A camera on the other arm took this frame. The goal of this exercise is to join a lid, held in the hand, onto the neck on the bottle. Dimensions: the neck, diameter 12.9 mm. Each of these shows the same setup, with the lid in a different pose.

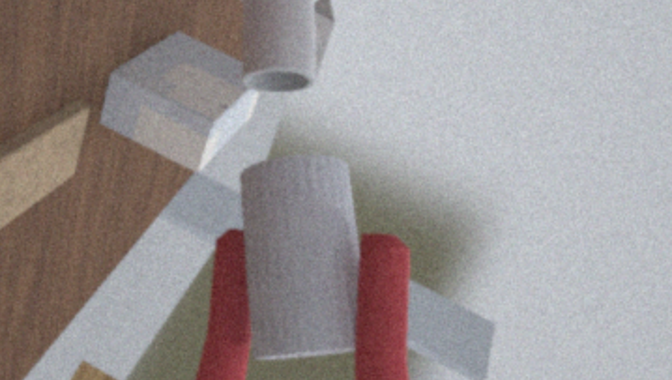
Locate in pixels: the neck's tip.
(278, 82)

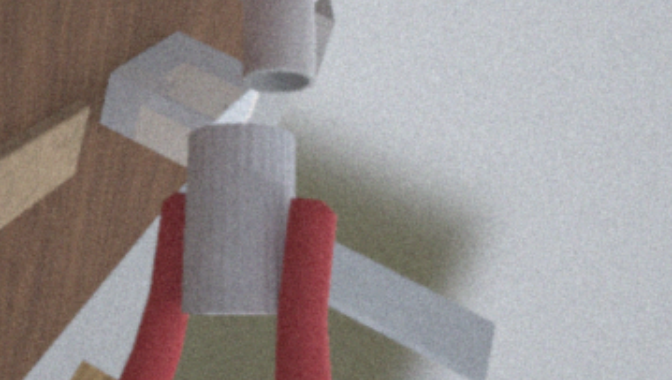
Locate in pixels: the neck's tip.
(278, 82)

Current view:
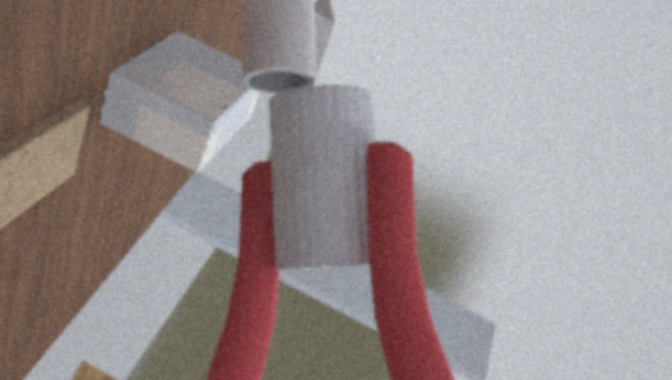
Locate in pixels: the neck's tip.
(278, 82)

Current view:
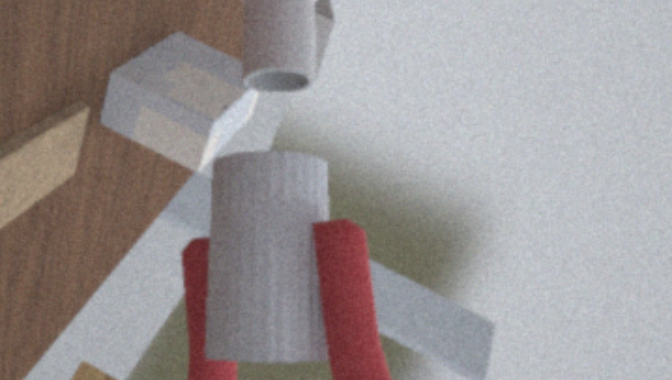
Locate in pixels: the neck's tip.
(278, 82)

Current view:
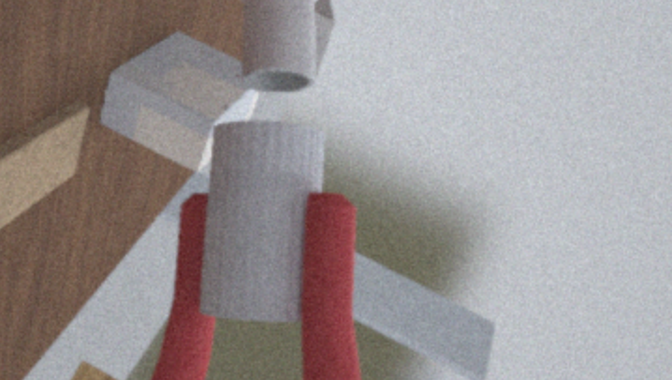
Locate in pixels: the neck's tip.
(278, 82)

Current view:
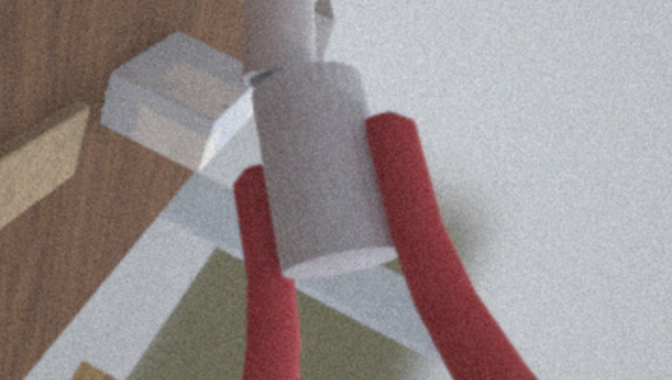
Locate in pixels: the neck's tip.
(278, 82)

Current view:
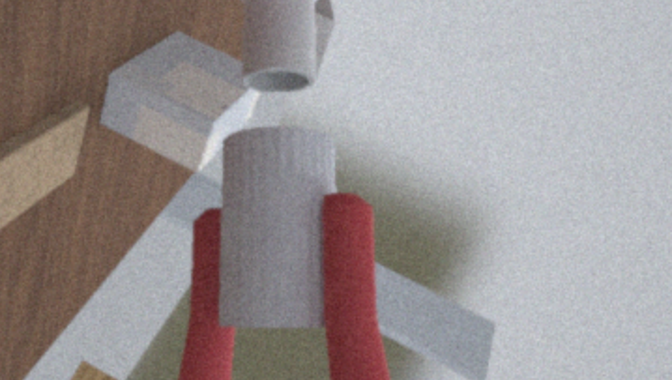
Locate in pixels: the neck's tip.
(278, 82)
